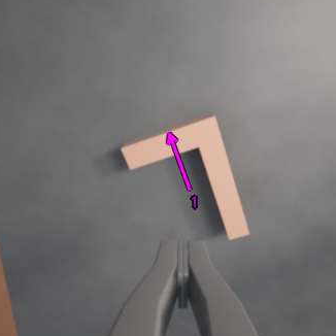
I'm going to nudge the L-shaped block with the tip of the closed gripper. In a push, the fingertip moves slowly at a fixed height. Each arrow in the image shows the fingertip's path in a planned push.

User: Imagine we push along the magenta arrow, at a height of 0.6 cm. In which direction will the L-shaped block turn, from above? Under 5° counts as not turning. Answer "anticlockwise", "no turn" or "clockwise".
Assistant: clockwise
